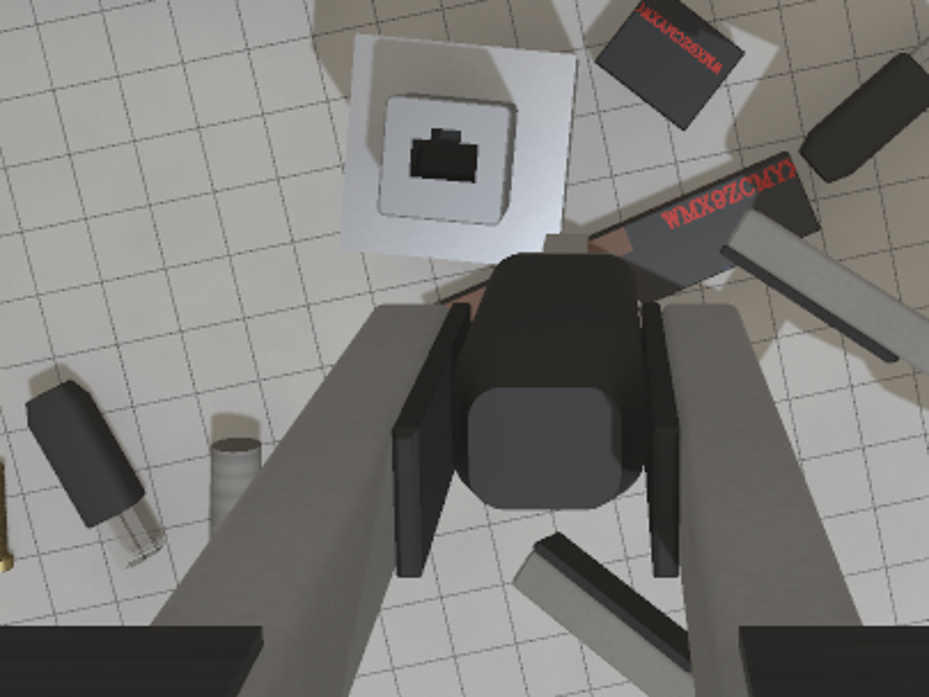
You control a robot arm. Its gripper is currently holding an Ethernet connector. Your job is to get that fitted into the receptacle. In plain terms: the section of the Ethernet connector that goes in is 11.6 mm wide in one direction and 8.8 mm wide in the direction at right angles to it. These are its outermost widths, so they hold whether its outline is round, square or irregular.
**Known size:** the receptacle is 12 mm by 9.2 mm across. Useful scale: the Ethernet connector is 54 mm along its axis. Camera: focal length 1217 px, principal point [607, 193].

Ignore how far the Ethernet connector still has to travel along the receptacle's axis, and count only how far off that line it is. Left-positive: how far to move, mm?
23.3 mm
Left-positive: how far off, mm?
-23.3 mm
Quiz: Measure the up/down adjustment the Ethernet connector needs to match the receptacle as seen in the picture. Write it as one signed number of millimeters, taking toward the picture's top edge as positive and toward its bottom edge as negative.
+8.9 mm
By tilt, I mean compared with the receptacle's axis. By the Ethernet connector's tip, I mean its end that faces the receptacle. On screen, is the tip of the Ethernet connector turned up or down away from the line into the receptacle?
up
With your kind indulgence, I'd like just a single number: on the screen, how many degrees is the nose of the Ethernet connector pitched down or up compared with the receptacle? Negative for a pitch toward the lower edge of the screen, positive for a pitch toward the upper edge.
+4°
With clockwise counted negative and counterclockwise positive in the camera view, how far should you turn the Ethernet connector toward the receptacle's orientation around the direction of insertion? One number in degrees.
-6°
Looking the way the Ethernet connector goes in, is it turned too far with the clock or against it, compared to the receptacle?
Against it
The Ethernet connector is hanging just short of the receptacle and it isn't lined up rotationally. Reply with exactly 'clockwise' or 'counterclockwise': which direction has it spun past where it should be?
counterclockwise
